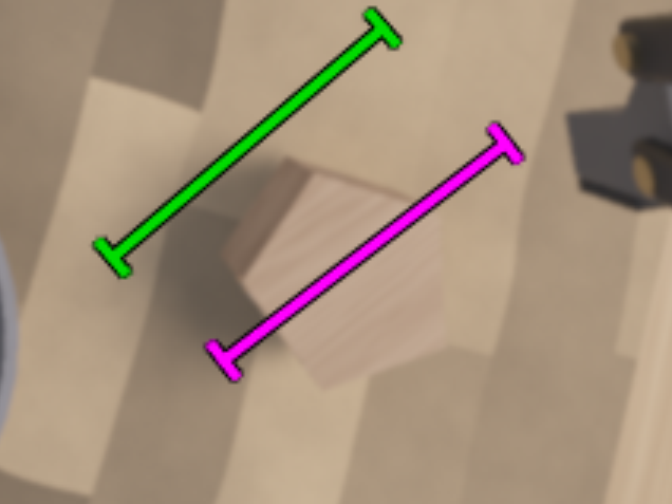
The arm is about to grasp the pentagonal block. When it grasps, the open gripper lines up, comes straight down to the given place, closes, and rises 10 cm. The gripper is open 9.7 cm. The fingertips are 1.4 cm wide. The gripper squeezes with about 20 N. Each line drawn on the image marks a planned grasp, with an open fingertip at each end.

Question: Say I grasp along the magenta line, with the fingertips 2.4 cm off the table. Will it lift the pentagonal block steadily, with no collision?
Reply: Yes
